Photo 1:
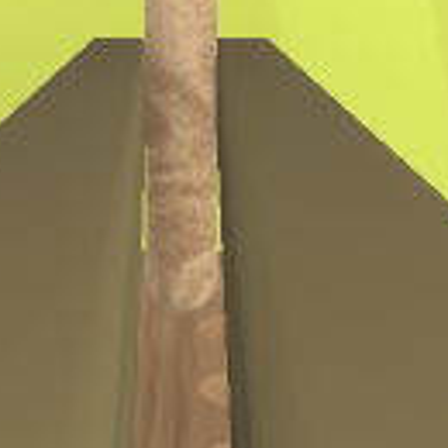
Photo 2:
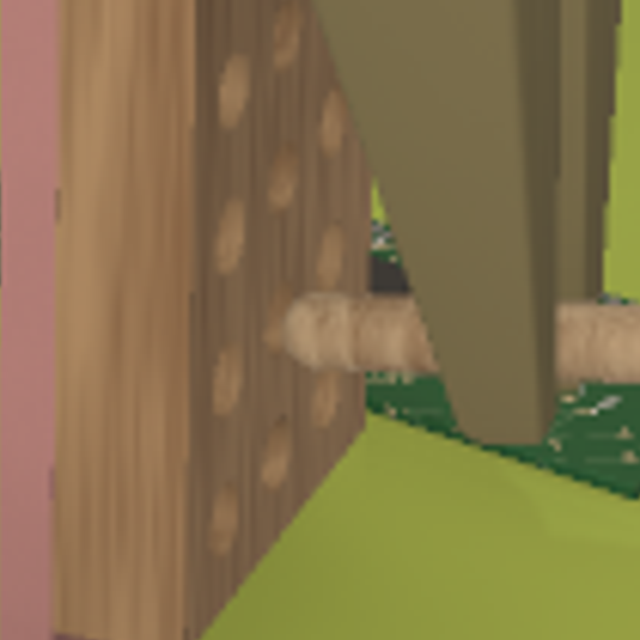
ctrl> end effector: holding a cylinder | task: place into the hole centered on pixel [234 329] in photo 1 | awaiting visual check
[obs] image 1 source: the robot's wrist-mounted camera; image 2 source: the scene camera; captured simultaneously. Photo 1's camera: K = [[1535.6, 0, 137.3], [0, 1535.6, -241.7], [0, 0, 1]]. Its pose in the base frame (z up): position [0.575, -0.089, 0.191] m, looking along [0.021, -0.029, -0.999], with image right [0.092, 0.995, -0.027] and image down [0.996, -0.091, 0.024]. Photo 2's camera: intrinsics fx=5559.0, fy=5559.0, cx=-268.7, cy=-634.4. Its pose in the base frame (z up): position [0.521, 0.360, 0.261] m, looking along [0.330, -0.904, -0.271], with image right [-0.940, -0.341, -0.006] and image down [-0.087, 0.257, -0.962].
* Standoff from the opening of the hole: 3.6 mm
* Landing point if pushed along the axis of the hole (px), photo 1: (182, 341)
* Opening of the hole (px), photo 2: (227, 378)

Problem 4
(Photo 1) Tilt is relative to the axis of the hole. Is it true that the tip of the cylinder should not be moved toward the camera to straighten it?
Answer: No

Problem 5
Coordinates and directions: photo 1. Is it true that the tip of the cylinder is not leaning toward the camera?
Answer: Yes
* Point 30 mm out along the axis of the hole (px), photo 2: (546, 441)
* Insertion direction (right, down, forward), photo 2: [-0.91, -0.11, 0.41]
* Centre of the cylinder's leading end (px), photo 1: (181, 306)
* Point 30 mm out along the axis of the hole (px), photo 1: (234, 38)

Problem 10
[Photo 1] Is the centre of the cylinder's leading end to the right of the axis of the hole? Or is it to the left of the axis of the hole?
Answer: Left

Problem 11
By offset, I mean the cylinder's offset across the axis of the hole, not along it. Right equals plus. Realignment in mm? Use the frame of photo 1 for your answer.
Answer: 5.4 mm

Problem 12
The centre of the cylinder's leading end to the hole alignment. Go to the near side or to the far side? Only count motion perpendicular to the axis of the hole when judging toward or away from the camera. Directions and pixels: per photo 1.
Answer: Far side
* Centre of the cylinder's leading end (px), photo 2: (285, 328)
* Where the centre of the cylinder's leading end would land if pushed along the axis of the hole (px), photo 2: (248, 321)
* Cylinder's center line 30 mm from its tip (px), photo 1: (180, 21)
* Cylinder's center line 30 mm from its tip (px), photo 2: (602, 342)

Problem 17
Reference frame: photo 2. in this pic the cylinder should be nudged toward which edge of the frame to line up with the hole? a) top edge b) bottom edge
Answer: b

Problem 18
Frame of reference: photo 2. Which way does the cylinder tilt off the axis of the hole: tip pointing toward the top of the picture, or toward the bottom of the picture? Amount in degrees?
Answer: Down, 8°

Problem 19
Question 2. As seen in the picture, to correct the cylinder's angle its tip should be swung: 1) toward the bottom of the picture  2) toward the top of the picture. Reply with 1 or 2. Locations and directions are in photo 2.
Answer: 2
